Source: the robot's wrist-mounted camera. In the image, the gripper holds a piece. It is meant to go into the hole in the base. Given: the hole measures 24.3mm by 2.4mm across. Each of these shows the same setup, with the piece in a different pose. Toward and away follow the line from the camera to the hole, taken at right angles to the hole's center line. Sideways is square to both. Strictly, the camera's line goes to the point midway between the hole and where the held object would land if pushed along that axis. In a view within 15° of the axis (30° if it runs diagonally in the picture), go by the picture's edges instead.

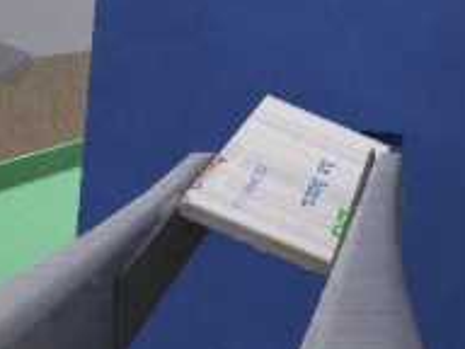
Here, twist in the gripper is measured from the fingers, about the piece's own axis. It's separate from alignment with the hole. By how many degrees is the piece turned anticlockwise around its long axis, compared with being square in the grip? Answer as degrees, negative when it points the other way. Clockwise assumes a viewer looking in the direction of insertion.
-23
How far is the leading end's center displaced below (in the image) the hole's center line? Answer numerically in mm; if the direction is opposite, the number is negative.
-4.7

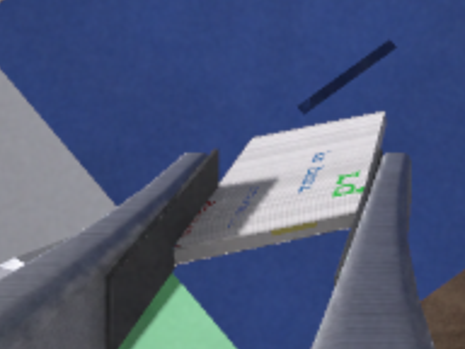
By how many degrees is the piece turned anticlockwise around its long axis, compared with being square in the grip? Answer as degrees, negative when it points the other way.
+10
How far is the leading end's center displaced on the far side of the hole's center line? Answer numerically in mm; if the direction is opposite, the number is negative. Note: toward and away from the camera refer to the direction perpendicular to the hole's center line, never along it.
+1.7

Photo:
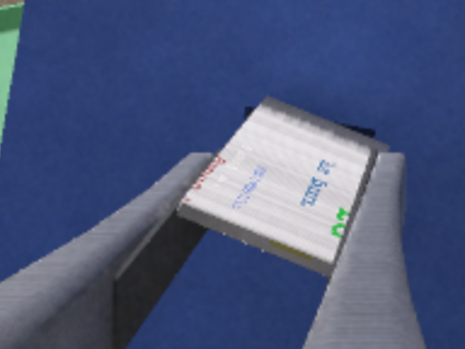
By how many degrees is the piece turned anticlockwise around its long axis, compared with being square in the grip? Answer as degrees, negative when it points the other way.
-22
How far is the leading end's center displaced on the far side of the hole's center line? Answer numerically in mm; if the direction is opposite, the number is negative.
-2.0

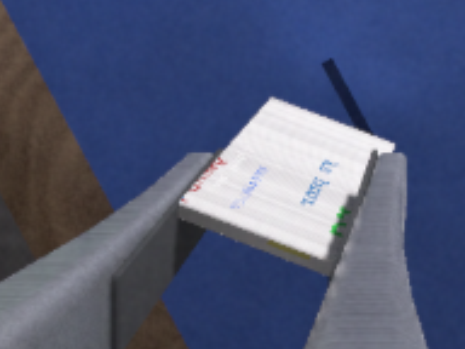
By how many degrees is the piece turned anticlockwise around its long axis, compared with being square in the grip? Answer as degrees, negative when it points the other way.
-20
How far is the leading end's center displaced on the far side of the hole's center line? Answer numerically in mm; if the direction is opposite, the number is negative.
-0.4

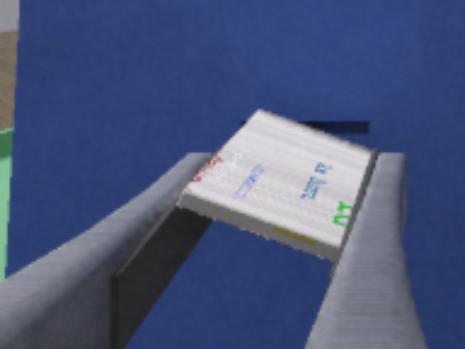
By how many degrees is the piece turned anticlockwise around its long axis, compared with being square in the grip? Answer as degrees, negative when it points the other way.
-20
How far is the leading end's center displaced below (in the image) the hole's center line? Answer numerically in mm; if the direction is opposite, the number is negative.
-0.1

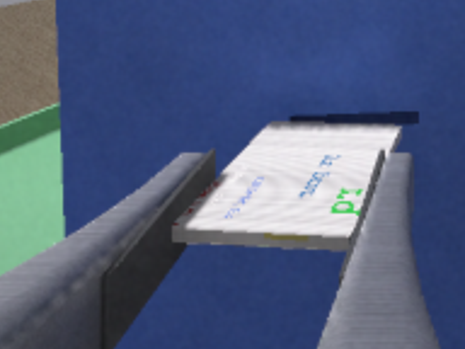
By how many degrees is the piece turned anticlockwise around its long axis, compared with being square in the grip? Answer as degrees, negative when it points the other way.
0

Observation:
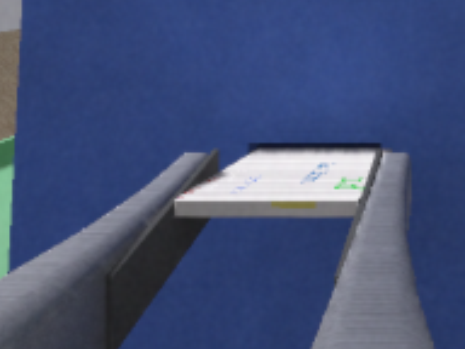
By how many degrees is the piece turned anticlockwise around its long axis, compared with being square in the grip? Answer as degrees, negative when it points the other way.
0

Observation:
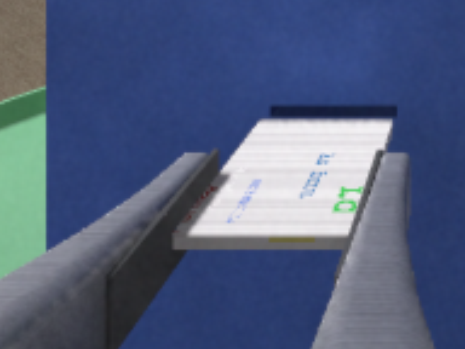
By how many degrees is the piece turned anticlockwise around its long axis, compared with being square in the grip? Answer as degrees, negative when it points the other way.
0
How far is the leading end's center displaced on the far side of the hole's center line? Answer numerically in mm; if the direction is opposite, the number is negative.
0.0
